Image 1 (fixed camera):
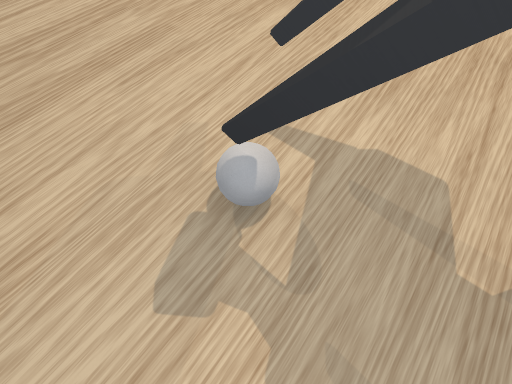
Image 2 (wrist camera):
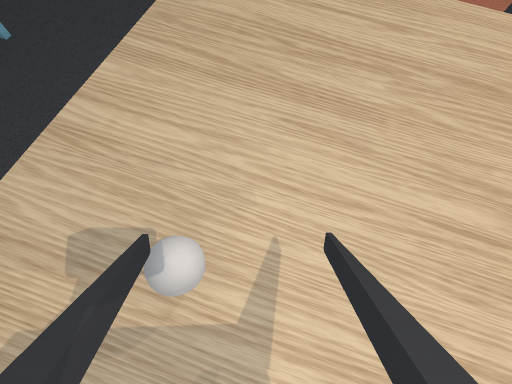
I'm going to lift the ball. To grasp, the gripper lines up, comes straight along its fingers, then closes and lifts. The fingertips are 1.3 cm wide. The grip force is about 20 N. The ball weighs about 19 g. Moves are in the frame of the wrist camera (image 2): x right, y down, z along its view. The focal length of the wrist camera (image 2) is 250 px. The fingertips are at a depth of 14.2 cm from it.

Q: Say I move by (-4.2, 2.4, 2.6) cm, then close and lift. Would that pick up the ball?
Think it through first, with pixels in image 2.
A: Open fingertips: (103, 270) and (253, 267)
Their height above the table: 2.1 cm
Way in: clear.
The fingers overlap it by 1.7 cm from their tips.
Width at the pads: 3.9 cm
Once gripped, the pads press on it about 10° from head-on.
Weight: about 19 g
Center of mass: (176, 265)
The pads can hold that.
Answer: Yes

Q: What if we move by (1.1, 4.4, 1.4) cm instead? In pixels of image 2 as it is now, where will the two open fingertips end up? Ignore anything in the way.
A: (177, 309) and (335, 305)

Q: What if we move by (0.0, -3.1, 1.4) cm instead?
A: (158, 186) and (318, 187)

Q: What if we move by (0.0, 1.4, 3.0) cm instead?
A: (168, 255) and (313, 253)

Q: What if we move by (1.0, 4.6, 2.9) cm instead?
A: (183, 301) and (327, 298)

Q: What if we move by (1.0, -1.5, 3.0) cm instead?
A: (183, 210) and (327, 210)

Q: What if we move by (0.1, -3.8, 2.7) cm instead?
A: (168, 176) and (315, 177)

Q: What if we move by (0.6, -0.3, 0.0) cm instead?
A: (160, 237) and (334, 235)

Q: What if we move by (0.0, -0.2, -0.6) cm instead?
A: (145, 240) and (327, 239)
